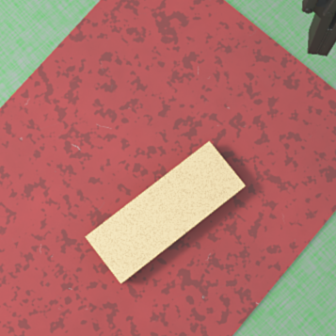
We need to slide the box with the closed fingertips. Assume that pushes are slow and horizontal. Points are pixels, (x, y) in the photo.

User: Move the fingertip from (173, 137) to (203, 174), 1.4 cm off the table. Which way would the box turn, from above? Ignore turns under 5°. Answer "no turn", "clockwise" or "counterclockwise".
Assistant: clockwise
